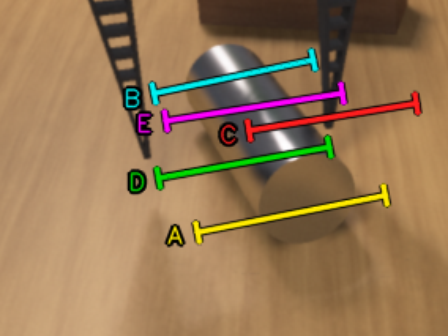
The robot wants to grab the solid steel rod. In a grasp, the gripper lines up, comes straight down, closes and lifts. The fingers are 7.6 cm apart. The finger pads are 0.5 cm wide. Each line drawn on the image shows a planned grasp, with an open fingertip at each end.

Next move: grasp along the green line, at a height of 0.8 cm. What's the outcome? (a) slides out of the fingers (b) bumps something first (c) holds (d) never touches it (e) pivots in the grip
c
